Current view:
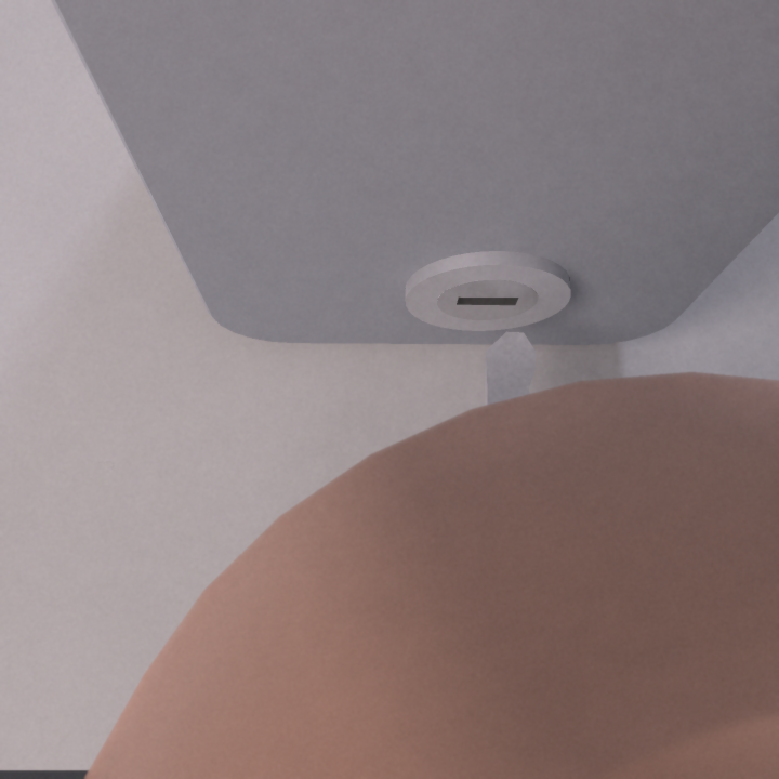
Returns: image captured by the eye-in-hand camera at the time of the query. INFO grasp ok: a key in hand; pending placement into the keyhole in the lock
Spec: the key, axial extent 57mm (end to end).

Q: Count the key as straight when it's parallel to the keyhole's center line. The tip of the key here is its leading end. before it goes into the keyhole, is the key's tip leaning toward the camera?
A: no
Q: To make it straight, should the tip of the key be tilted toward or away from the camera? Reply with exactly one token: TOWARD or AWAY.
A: TOWARD
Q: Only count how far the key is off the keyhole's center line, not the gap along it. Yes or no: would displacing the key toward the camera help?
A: Yes
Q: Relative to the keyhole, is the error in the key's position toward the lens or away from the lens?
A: Away from the lens
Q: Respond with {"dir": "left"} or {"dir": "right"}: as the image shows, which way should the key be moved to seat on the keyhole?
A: {"dir": "left"}
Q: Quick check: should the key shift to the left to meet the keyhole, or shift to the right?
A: It should shift to the left.
